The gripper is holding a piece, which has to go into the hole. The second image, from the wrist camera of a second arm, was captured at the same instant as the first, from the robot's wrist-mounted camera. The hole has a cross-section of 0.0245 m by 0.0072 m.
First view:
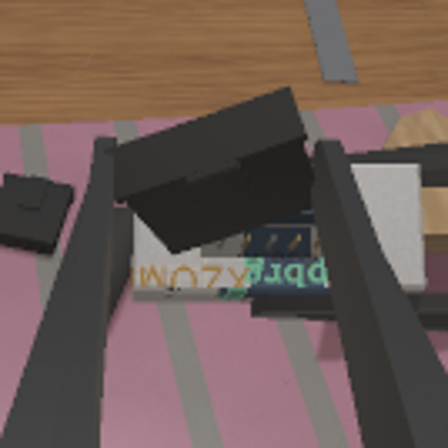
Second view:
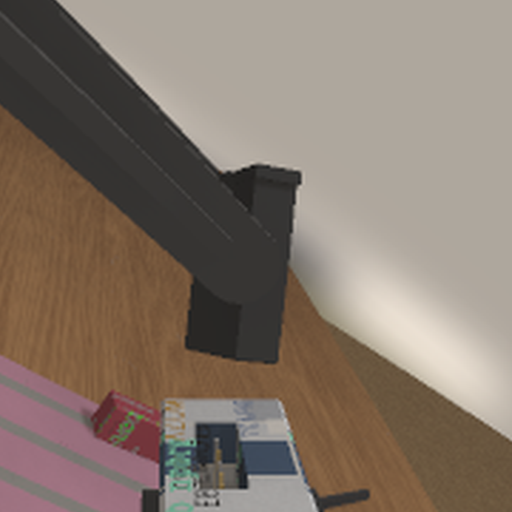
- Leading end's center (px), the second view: [227, 356]

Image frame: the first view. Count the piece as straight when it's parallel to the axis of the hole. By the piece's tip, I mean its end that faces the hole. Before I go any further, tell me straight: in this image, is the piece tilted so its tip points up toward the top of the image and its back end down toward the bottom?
No

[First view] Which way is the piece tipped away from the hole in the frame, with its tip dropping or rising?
dropping

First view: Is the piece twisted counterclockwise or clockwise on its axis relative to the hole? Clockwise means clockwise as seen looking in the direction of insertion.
Counterclockwise

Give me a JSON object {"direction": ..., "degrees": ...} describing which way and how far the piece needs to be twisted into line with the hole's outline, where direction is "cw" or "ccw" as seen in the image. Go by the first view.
{"direction": "cw", "degrees": 16}
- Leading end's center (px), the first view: [242, 211]
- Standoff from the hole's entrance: 0.014 m
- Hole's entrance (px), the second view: [219, 452]

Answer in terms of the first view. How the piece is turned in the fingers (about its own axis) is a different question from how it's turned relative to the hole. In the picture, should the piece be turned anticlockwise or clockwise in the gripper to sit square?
clockwise

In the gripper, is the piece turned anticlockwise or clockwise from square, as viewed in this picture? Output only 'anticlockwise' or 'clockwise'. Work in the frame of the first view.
anticlockwise
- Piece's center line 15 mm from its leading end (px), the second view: [237, 262]
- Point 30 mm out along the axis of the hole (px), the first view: [304, 196]
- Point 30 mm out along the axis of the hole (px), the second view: [223, 263]

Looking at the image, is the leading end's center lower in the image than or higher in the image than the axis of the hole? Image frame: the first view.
Higher

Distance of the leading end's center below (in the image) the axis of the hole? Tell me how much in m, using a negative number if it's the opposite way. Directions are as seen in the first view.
-0.001

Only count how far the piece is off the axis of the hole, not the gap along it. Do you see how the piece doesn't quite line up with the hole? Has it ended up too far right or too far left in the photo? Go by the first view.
It's ended up too far left.

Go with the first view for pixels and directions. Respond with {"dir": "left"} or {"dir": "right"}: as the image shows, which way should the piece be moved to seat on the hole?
{"dir": "right"}
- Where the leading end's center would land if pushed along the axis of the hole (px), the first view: [234, 228]
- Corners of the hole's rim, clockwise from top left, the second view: [194, 421], [236, 421], [249, 488], [199, 488]
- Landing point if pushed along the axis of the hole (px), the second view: [225, 434]
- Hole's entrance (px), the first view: [275, 235]
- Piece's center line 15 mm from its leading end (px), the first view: [223, 178]
